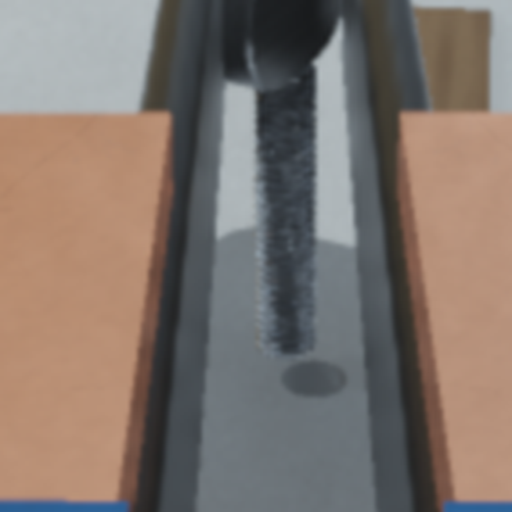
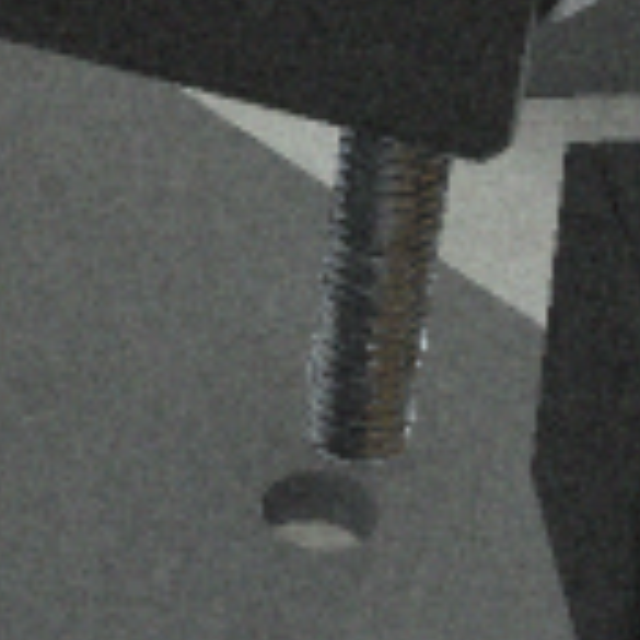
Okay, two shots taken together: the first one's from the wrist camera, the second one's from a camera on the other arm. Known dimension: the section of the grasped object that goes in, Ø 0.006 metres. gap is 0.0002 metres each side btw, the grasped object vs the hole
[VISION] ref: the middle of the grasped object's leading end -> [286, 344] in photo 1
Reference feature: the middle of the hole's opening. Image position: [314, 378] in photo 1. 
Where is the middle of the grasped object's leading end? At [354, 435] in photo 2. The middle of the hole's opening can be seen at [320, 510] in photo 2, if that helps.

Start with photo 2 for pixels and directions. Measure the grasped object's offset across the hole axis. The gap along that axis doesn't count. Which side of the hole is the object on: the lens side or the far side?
the far side

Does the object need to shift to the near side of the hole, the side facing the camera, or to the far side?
near
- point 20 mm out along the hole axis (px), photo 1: [314, 198]
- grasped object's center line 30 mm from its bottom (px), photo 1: [285, 64]
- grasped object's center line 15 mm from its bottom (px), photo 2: [386, 217]
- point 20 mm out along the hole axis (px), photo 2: [360, 220]
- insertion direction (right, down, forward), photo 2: [-0.03, 0.76, 0.65]
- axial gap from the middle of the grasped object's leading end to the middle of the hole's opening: 0.35 cm
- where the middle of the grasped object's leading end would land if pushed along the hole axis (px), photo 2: [348, 483]
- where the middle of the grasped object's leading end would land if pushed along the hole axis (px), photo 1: [286, 374]
